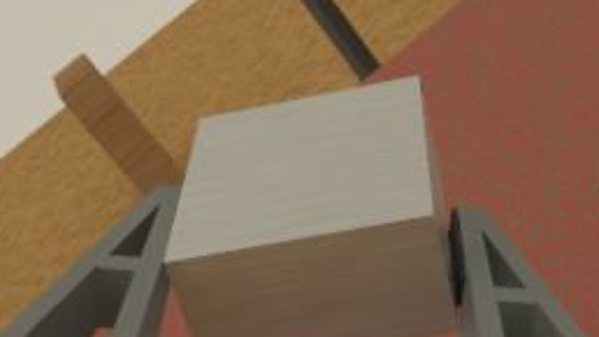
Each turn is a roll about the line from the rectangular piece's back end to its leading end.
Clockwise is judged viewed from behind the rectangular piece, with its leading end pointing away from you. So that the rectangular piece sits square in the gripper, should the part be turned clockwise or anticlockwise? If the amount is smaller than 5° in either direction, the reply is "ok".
clockwise
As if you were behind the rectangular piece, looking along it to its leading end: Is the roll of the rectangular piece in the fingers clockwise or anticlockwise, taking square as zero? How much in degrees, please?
anticlockwise, 17°
